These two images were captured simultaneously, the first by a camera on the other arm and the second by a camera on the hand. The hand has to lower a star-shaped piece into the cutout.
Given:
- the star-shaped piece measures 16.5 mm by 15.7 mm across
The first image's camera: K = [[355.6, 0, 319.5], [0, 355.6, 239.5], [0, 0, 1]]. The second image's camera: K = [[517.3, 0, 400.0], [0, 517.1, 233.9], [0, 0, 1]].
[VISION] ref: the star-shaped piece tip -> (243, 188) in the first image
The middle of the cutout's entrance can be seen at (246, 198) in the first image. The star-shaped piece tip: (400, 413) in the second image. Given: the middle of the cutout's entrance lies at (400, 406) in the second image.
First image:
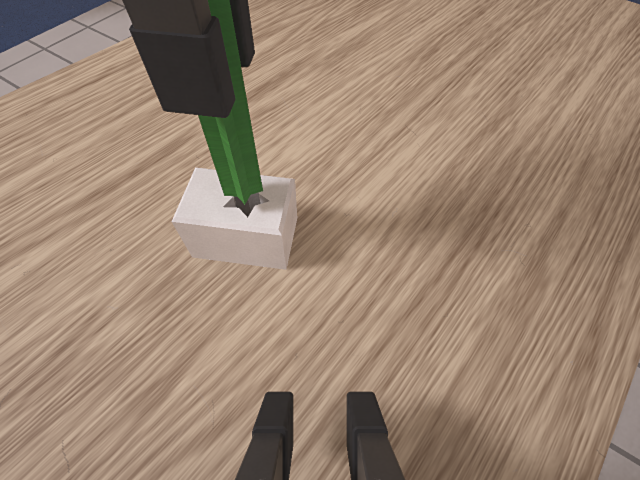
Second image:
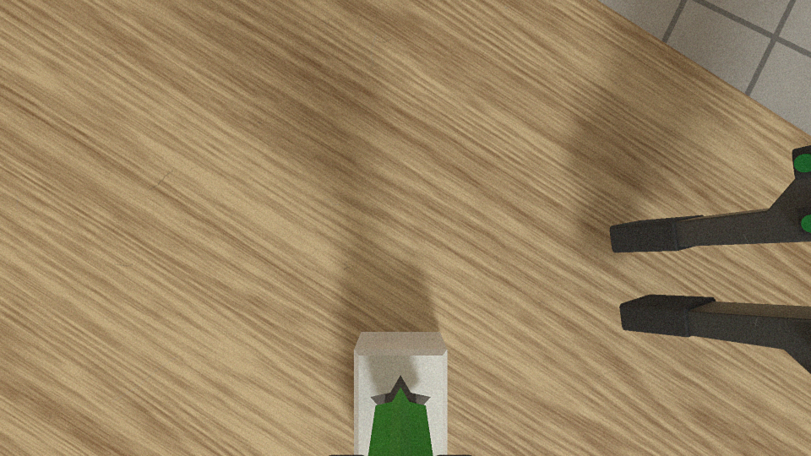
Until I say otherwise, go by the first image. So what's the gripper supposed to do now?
It's lined up and straight, so slide it straight in.
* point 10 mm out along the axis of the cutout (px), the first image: (242, 183)
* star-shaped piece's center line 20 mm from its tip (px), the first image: (234, 154)
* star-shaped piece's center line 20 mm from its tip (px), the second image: (400, 437)
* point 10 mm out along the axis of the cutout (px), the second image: (400, 417)
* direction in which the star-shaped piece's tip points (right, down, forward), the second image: [0.00, 0.00, 1.00]
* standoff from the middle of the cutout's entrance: 6.4 mm
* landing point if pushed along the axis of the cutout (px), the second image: (400, 406)
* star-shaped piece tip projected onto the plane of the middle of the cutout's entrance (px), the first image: (245, 198)

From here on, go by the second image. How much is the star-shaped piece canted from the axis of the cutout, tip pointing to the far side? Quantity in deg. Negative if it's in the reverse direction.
0
